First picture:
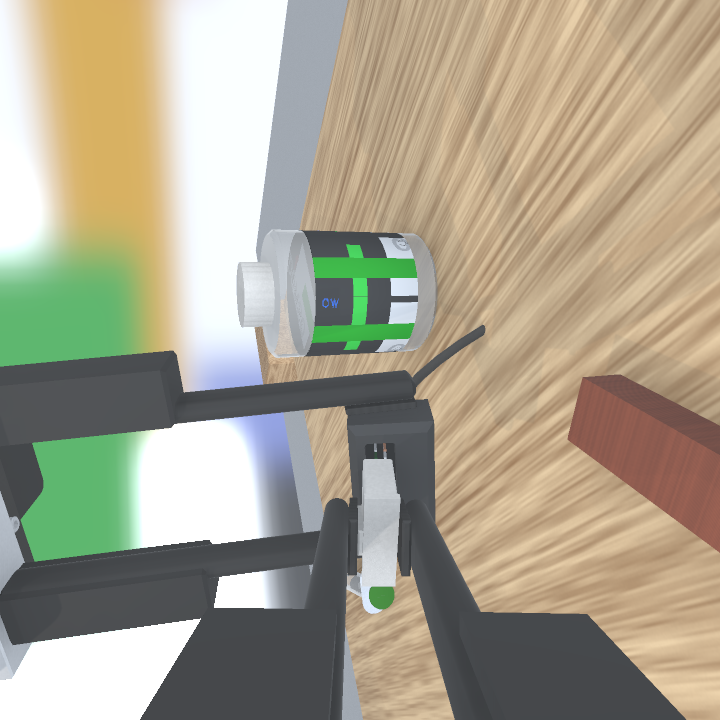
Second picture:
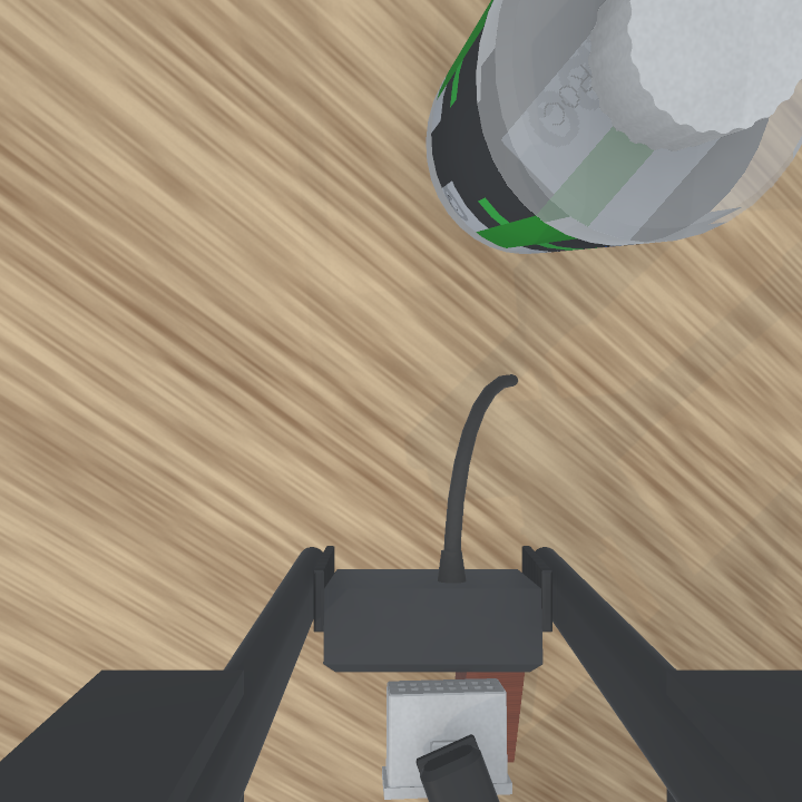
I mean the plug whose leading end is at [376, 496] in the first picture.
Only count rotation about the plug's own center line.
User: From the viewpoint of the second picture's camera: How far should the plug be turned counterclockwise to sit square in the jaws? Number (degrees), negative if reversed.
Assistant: 0
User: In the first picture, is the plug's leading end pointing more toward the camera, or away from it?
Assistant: Away
